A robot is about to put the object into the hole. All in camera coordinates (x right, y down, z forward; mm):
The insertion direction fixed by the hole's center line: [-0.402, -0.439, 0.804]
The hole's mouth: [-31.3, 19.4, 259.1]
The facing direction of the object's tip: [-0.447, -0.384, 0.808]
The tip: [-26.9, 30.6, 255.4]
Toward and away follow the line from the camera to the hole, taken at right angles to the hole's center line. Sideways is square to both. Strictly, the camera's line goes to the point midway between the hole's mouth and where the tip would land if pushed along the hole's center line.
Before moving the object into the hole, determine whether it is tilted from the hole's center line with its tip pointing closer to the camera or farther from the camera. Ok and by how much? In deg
Farther, 2 degrees
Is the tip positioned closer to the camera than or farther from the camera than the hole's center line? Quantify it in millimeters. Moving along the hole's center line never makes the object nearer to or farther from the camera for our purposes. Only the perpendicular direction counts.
Farther, 8 mm
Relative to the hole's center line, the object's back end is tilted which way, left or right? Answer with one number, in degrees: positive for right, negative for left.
4
